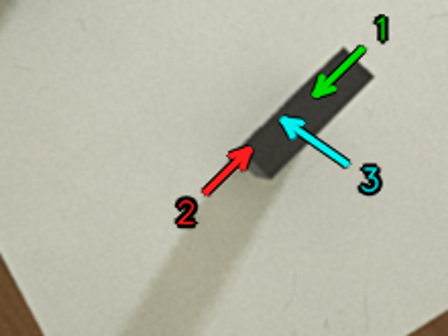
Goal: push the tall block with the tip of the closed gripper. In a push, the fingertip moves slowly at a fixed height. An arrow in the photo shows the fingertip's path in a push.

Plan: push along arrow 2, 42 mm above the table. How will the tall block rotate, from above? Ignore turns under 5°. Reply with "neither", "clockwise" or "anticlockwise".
neither
